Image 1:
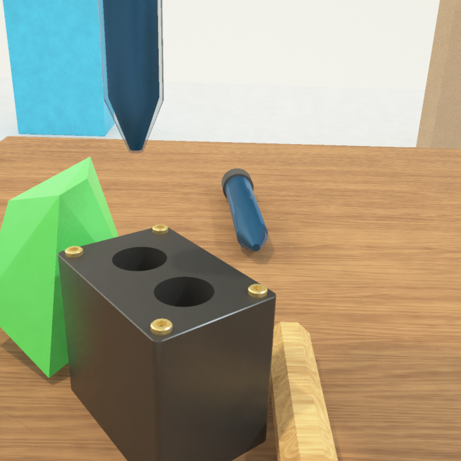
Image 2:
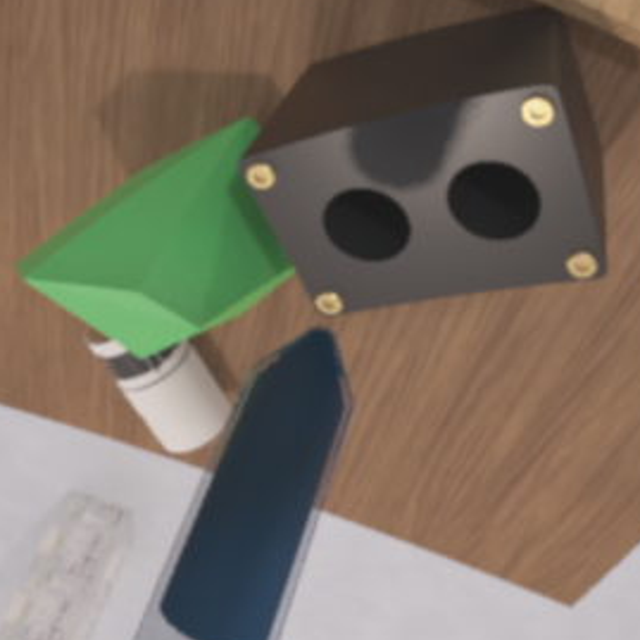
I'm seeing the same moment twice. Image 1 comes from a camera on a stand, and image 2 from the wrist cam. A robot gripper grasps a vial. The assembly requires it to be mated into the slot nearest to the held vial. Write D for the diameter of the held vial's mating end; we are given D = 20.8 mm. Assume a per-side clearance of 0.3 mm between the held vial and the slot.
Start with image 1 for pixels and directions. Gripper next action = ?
It's lined up and straight, so slide it straight in.
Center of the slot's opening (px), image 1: (139, 258)
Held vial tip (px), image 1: (135, 151)
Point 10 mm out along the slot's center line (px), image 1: (138, 235)
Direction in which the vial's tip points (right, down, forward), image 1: [-0.03, 0.91, 0.41]
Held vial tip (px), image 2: (322, 334)
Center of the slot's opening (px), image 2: (366, 225)
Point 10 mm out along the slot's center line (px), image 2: (357, 247)
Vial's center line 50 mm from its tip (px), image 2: (249, 526)
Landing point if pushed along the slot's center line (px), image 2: (366, 225)
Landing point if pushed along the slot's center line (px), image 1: (139, 258)
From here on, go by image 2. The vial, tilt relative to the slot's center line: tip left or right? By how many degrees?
0 deg
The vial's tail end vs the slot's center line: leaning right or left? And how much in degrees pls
0 deg
